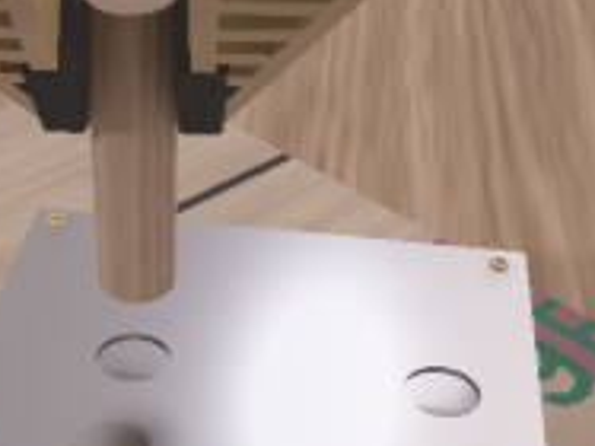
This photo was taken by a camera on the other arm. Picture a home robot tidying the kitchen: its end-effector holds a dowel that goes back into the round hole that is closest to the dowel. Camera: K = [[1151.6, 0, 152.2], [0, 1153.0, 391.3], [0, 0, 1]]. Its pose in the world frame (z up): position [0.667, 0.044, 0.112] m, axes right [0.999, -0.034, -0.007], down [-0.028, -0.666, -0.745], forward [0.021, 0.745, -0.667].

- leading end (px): (137, 276)
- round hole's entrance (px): (133, 356)
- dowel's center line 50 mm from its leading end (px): (131, 11)
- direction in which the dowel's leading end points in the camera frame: [0.01, 0.66, 0.75]
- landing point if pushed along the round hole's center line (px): (138, 362)
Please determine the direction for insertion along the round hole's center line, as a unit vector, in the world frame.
[0.00, 0.00, -1.00]
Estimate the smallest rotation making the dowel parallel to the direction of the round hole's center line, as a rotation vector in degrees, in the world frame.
[-7, 0, 0]
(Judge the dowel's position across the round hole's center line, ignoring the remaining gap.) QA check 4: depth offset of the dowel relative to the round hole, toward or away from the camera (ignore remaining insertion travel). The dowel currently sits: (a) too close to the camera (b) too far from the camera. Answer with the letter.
a
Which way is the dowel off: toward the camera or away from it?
Toward the camera, 1.5 mm.
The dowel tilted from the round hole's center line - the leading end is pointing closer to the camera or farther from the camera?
farther
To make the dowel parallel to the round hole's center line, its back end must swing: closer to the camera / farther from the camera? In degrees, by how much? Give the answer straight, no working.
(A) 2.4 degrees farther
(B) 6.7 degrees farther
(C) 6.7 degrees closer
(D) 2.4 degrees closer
B
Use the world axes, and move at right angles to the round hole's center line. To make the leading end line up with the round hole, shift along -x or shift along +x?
-x
